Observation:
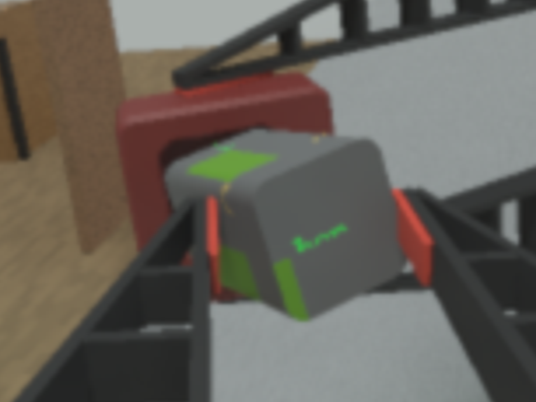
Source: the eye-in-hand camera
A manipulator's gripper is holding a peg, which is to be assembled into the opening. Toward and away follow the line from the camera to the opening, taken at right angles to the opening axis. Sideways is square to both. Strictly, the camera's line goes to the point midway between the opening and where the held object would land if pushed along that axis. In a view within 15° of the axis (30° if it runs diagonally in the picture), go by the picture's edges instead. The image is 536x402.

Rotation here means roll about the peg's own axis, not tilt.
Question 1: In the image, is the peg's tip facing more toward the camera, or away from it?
away
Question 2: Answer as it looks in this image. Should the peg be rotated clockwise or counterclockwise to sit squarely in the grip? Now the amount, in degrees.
17° clockwise
